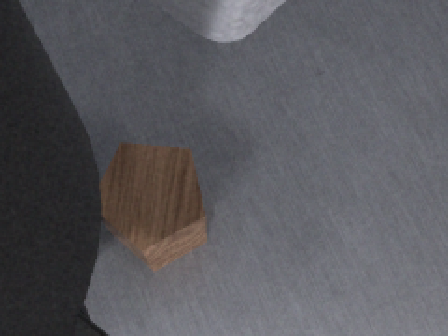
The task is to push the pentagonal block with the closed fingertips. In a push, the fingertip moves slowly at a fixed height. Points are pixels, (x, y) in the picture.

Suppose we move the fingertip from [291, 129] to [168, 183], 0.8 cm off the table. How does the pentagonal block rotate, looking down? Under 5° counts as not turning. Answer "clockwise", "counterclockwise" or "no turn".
counterclockwise
